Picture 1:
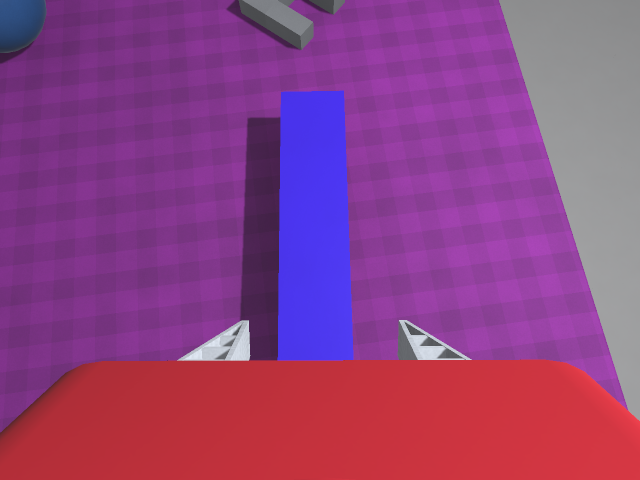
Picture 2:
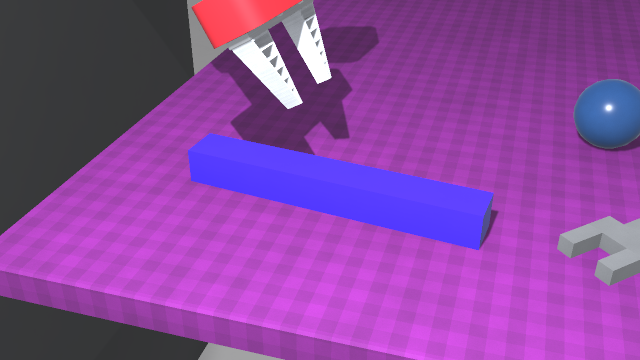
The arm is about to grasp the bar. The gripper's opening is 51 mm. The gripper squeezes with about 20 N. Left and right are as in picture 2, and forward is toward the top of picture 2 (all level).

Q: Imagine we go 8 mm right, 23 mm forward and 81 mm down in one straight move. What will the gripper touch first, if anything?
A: The bar
